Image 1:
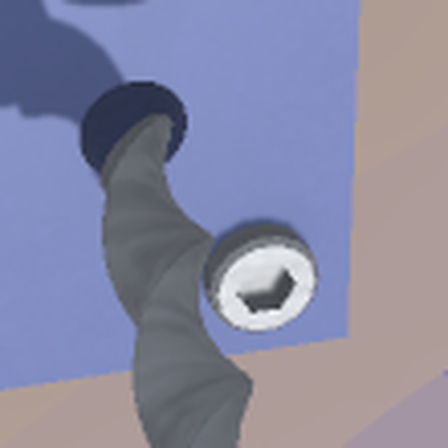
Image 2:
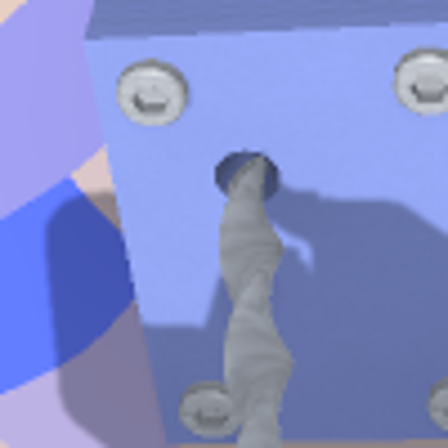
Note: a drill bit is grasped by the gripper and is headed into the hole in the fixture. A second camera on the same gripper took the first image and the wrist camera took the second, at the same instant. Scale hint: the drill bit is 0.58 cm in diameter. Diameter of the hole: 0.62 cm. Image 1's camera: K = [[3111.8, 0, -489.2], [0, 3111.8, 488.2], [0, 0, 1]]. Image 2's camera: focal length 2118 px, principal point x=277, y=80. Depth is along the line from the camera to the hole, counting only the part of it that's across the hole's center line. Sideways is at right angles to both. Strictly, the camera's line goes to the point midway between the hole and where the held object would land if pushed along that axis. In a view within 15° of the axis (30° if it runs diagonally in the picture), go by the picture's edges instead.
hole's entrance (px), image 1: x=133, y=130
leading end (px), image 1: x=135, y=153
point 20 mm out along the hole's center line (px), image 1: x=234, y=312
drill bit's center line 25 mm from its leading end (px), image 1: x=193, y=389
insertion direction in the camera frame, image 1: [-0.09, -0.56, 0.83]
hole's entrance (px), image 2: x=247, y=177
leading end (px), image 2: x=247, y=179
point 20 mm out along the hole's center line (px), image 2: x=222, y=323
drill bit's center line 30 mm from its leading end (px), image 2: x=261, y=413
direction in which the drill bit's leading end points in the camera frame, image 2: [-0.05, -0.58, 0.81]
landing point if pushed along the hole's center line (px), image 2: x=248, y=171
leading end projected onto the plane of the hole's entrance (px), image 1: x=129, y=143
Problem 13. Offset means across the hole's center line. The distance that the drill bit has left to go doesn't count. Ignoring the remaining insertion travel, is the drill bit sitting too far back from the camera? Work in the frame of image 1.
Yes.
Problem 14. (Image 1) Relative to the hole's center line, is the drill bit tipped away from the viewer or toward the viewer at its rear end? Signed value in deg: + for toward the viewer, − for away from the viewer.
+5
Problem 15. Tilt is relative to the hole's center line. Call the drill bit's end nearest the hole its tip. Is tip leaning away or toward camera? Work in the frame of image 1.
away
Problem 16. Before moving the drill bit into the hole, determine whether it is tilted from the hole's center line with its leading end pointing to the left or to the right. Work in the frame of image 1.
right
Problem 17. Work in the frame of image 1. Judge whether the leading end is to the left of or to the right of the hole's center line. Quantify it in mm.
left, 0.5 mm
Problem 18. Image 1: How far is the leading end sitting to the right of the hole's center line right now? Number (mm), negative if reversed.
-0.5
